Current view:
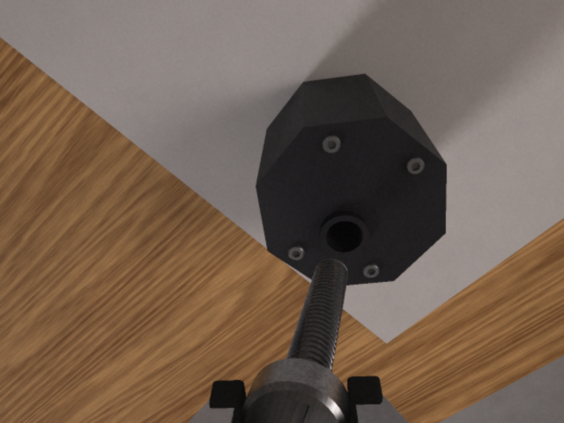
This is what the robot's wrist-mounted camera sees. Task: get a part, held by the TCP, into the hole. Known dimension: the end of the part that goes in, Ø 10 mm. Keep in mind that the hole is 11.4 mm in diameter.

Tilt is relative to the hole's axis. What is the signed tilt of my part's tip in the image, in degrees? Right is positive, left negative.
8°
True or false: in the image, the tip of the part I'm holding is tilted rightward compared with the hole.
True
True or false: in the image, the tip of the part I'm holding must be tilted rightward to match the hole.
False
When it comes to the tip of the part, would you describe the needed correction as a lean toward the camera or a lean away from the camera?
Toward
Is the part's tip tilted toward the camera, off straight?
No.
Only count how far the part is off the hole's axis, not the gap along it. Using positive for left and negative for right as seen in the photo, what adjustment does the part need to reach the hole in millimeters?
-5.1 mm
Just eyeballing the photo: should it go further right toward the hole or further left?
It should go further right.
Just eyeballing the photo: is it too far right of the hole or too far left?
It's too far left.
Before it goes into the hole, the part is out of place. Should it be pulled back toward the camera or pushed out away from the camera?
Pulled back
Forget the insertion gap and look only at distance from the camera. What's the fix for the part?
Move it toward the camera.
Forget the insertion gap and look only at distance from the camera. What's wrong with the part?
Too far from the camera.
